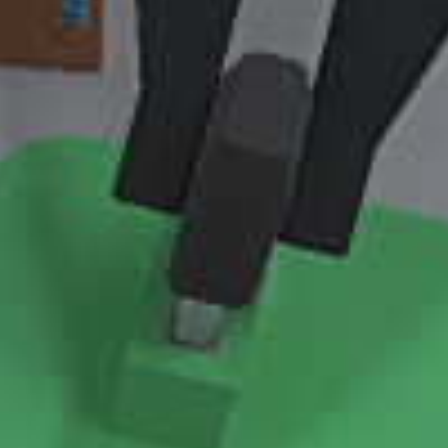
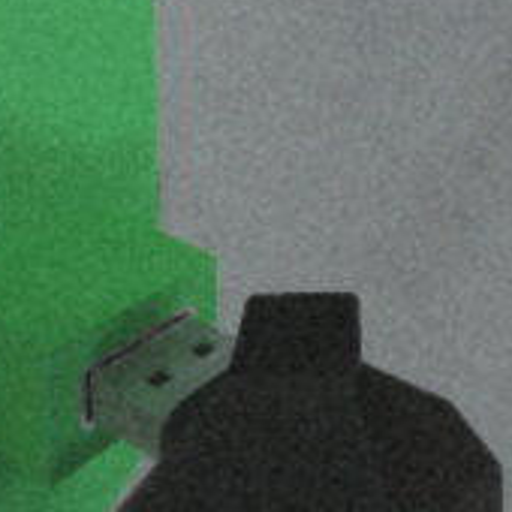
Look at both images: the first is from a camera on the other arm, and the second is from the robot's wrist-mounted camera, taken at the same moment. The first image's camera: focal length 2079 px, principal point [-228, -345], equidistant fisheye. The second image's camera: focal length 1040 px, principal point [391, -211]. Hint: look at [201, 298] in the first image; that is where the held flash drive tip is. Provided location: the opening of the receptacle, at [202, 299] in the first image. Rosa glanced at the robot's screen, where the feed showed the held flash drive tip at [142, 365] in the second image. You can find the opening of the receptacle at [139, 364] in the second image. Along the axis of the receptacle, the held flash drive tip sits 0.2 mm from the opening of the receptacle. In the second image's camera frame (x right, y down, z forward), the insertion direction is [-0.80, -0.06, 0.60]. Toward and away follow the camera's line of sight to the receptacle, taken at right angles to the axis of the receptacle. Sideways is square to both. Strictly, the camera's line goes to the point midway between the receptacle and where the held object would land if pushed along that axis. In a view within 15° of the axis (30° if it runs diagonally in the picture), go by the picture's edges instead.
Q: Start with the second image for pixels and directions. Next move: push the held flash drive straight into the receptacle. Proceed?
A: Yes. It's lined up and straight, so guide it straight in.
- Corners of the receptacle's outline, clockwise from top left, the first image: [193, 248], [235, 258], [211, 351], [167, 340]
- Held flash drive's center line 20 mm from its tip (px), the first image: [235, 197]
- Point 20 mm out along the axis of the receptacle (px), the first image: [229, 195]
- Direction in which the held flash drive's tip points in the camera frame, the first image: [-0.01, 0.75, 0.66]
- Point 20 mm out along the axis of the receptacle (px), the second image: [295, 458]
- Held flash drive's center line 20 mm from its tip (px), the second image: [298, 451]
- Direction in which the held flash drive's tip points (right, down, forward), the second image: [-0.80, -0.03, 0.60]
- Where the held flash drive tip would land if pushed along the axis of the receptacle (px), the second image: [140, 364]
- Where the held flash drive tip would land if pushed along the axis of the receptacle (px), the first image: [201, 299]
